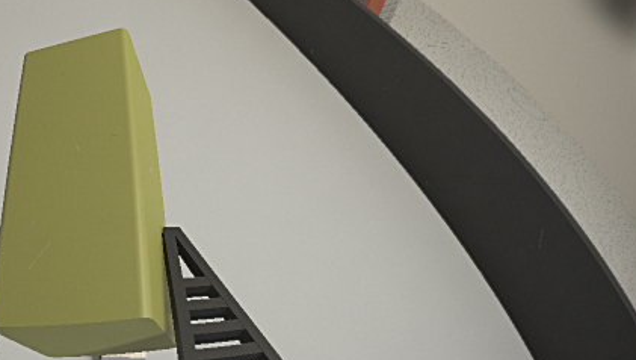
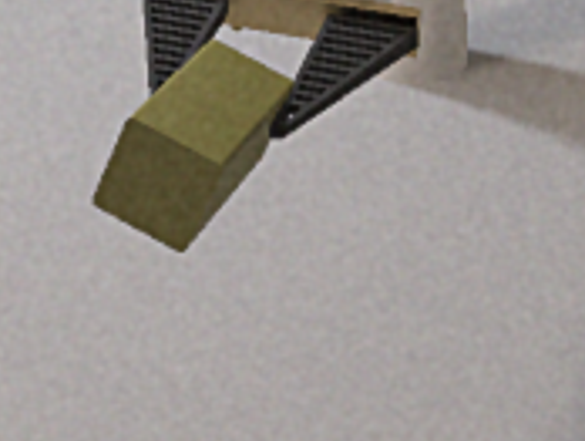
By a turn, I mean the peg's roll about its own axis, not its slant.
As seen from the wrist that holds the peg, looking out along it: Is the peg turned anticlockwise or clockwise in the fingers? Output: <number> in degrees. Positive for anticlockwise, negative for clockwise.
19
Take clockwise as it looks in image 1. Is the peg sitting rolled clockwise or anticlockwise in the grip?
anticlockwise
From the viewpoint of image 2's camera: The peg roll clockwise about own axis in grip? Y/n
yes
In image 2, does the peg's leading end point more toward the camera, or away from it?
toward
